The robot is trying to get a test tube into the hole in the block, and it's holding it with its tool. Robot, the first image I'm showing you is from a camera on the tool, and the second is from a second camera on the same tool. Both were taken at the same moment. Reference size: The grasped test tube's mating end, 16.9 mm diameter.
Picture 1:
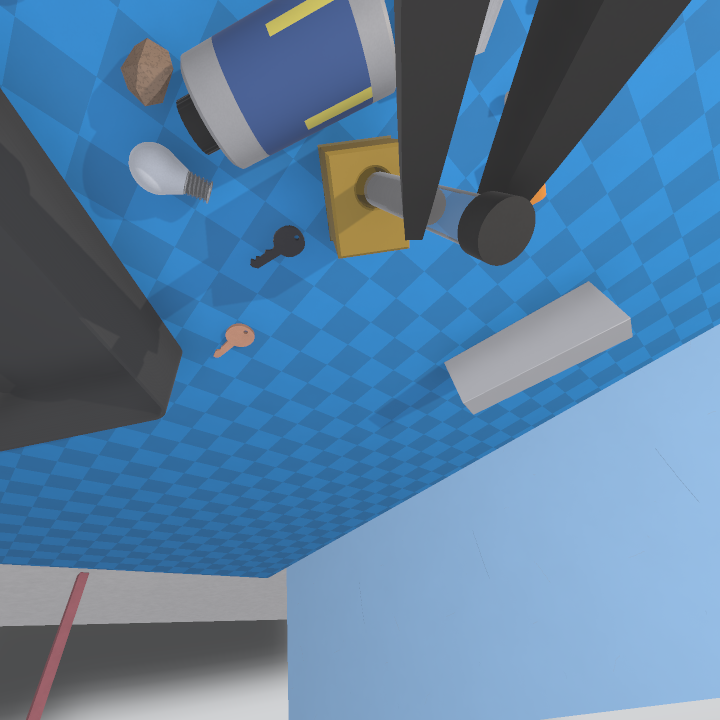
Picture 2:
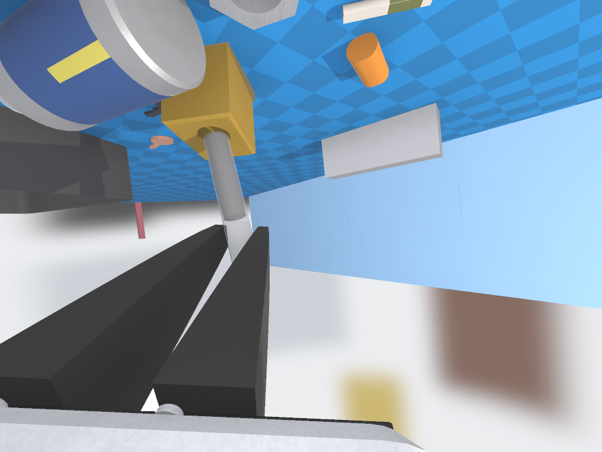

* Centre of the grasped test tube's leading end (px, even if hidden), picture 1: [377, 189]
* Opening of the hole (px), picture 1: [374, 188]
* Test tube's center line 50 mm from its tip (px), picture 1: [420, 203]
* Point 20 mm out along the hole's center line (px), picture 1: [381, 194]
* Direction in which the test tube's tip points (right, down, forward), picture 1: [-0.31, -0.53, 0.79]
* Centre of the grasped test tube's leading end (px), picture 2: [215, 137]
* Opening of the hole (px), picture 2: [213, 135]
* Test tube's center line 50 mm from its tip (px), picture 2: [232, 204]
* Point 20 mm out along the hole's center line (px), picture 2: [214, 162]
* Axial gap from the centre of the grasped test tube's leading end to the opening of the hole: 1.6 mm
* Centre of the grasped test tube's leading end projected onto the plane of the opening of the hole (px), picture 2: [215, 135]
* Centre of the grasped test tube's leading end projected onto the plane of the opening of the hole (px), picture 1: [377, 188]

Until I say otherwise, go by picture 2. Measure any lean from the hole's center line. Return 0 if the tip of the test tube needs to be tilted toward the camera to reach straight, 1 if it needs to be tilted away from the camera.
0

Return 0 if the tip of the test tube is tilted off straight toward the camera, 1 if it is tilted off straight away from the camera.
1

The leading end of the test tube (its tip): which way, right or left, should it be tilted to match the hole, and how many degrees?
Right, 9.9°

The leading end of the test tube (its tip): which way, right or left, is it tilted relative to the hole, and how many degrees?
Left, 9.9°
